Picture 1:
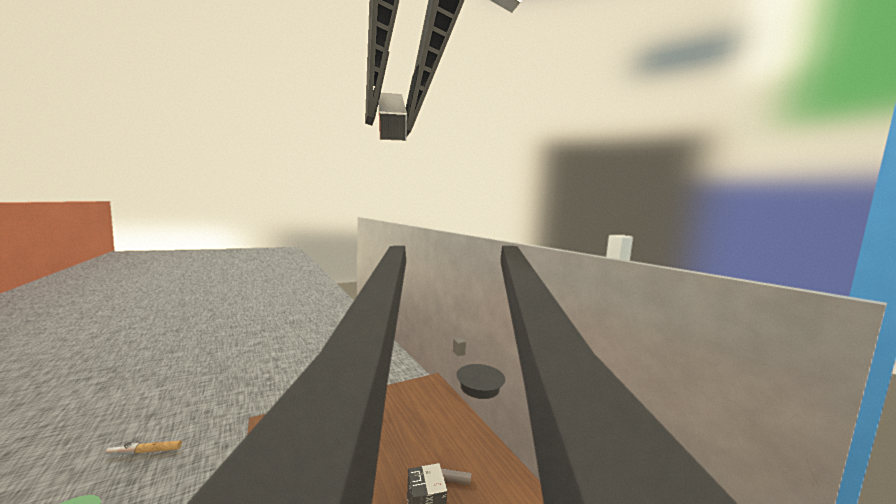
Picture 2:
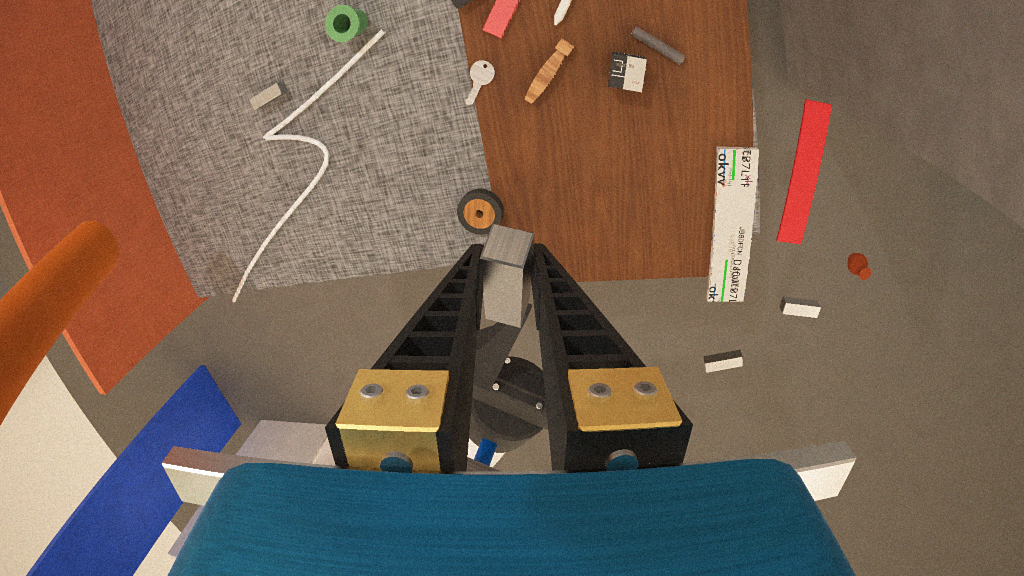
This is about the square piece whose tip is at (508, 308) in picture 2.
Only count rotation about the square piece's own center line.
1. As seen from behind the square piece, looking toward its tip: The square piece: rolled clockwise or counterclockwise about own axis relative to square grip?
clockwise
